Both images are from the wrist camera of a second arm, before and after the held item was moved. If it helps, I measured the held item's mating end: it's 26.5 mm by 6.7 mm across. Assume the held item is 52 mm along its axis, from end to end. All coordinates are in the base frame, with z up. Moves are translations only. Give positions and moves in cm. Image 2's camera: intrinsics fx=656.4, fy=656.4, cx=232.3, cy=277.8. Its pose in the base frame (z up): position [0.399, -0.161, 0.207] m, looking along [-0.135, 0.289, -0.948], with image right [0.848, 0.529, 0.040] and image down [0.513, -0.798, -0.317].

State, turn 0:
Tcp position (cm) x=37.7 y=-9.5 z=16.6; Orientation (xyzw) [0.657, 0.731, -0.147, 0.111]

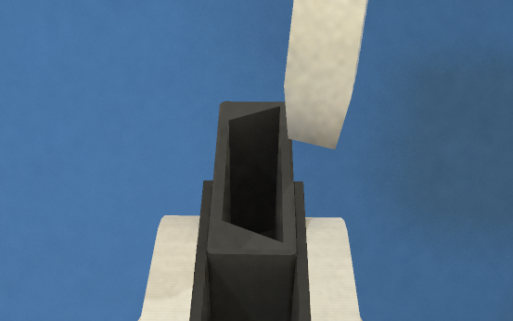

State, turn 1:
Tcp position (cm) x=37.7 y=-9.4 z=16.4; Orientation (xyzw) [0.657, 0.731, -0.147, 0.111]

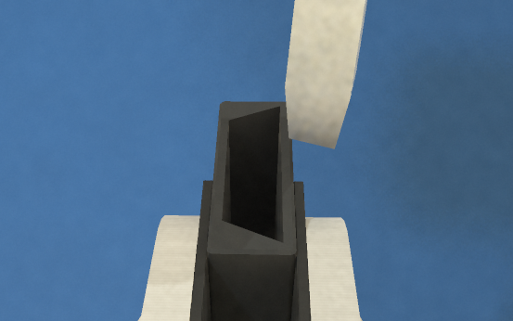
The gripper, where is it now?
x=37.7 y=-9.4 z=16.4
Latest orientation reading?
[0.657, 0.731, -0.147, 0.111]
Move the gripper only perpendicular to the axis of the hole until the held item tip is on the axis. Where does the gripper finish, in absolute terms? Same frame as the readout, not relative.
x=37.1 y=-9.8 z=16.4
